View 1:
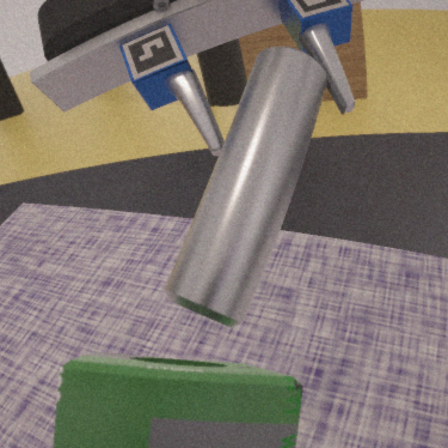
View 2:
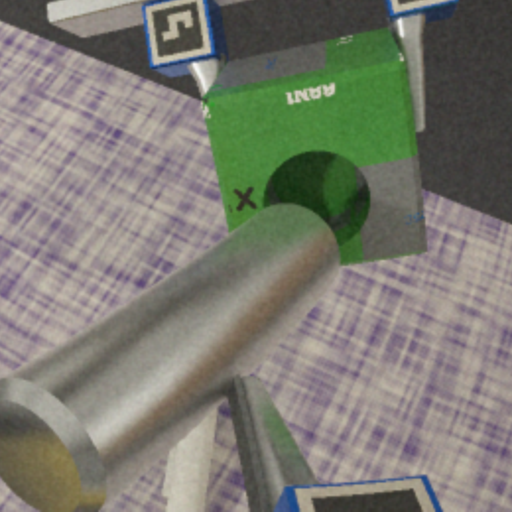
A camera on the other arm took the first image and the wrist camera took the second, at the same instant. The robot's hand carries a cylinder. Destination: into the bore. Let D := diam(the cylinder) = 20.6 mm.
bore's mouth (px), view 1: x=178, y=362
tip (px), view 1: x=200, y=313
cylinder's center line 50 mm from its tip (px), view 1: x=271, y=131
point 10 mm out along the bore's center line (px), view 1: x=182, y=318
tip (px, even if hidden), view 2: x=294, y=250
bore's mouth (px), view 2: x=316, y=202
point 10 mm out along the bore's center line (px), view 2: x=314, y=223
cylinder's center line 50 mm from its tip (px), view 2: x=142, y=378
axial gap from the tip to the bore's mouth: 11.5 mm
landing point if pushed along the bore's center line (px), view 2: x=298, y=225
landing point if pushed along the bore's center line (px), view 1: x=196, y=362
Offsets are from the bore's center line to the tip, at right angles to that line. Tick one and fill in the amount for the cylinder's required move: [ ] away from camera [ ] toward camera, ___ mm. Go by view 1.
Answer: Toward camera, 4.9 mm
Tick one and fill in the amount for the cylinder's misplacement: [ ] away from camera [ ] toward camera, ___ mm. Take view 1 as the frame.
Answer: Away from camera, 4.9 mm
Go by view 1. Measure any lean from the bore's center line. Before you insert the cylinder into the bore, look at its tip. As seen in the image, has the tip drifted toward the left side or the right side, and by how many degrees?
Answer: The left side, 19 degrees
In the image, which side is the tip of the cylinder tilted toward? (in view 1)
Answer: Left
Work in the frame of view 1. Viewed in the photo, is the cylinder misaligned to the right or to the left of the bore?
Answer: Right
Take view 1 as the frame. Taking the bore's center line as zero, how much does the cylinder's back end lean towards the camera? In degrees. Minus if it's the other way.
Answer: 5
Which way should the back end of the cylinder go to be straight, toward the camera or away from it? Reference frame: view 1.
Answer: Away from the camera, by 5°.
